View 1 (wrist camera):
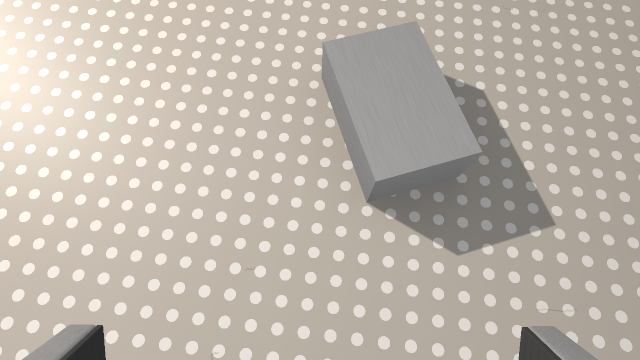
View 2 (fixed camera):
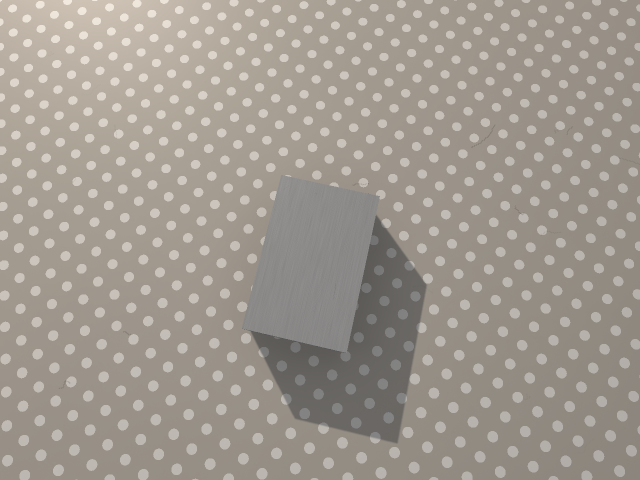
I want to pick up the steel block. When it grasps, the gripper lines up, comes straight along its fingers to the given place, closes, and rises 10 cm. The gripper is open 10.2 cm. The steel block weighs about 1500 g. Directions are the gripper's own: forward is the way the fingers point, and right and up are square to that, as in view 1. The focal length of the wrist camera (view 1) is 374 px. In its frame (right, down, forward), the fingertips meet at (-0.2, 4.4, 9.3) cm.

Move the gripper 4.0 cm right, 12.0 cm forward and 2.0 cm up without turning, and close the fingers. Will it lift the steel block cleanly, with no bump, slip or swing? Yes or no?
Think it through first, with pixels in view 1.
Open fingertips: (295, 191) and (477, 193)
Their height above the table: 1.5 cm
Way in: clear.
The fingers overlap it by 1.7 cm from their tips.
They meet a corner or a slope.
That's too steep for friction to hold.
Answer: No

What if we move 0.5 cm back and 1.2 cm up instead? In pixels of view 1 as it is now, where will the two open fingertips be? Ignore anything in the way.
(91, 324) and (532, 326)

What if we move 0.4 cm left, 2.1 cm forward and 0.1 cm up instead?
(130, 311) and (466, 313)

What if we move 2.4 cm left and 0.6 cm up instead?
(6, 335) and (424, 337)

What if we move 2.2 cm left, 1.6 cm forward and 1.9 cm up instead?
(52, 259) and (416, 261)
